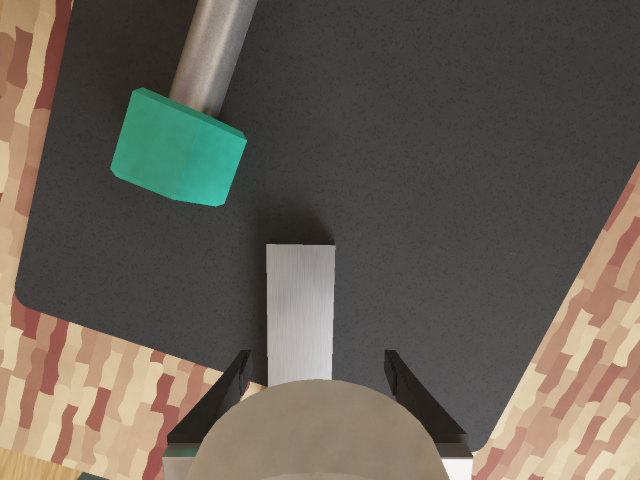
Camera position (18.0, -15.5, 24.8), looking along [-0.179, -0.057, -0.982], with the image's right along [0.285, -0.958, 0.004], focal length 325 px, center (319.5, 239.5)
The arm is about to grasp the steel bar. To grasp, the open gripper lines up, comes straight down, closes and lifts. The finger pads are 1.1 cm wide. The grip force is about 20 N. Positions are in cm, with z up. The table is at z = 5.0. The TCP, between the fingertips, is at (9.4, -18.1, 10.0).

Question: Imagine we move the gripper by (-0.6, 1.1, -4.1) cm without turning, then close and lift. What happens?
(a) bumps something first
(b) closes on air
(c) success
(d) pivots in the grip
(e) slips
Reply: c

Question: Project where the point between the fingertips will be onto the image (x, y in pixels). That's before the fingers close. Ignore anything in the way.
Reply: (298, 326)
